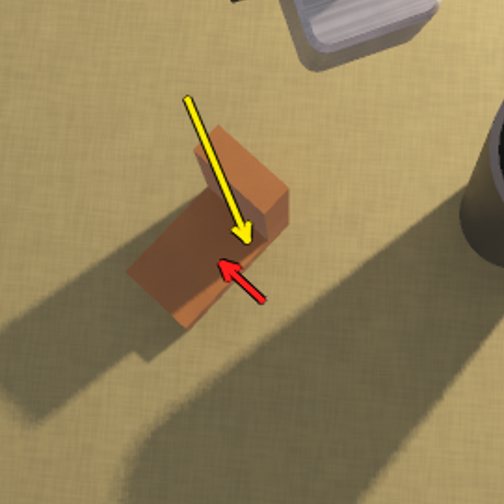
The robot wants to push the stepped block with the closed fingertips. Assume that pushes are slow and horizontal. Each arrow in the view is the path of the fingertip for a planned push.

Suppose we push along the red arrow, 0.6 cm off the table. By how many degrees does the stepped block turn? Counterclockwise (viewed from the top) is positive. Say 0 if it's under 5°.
-22
